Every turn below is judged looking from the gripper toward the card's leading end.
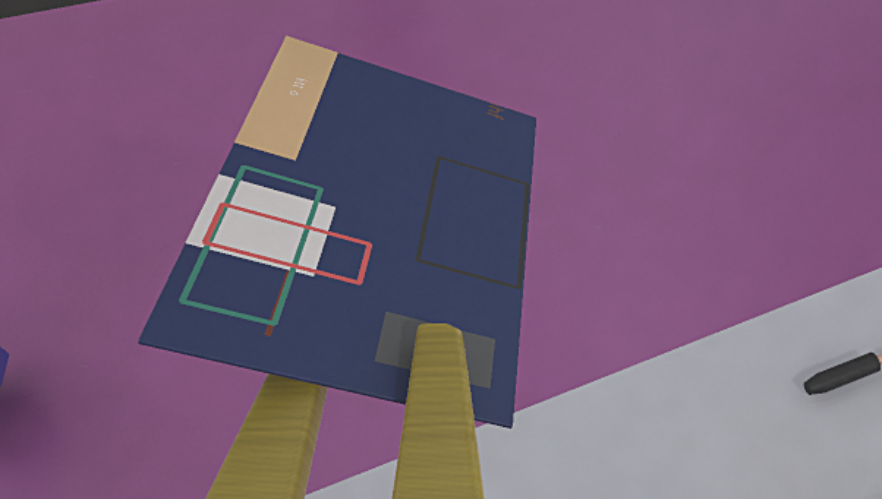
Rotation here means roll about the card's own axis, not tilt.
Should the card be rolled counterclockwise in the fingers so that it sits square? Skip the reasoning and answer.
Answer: Yes
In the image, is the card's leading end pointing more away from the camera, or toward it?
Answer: Away
